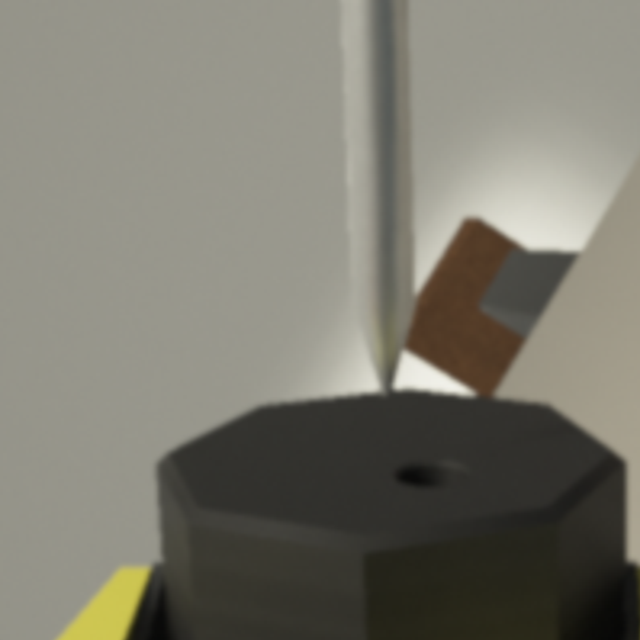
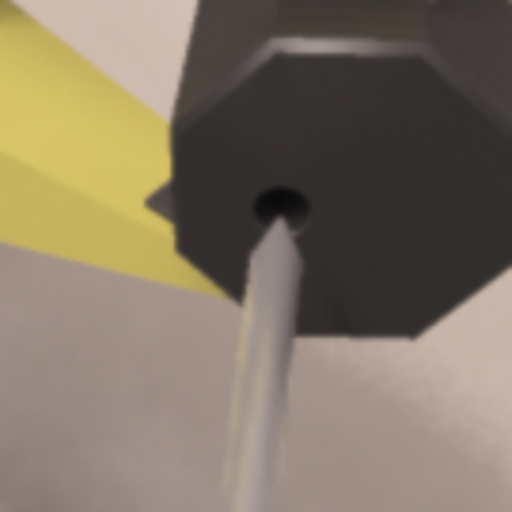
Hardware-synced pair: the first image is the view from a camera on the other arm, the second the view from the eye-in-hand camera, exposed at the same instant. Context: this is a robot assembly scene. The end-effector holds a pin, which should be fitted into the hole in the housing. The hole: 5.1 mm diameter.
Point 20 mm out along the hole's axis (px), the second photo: (266, 342)
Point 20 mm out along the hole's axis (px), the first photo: (425, 196)
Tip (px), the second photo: (280, 221)
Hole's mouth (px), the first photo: (432, 473)
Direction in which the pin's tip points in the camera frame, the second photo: [0.04, -0.55, 0.84]
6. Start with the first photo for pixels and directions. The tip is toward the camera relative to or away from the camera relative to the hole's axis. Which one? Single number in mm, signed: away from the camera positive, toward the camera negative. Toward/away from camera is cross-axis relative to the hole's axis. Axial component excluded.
-0.6
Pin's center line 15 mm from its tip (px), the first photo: (380, 182)
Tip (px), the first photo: (386, 394)
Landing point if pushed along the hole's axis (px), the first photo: (389, 477)
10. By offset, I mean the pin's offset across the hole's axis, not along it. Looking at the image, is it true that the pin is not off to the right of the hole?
Yes
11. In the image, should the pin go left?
No
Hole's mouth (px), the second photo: (281, 212)
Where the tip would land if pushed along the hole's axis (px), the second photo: (285, 184)
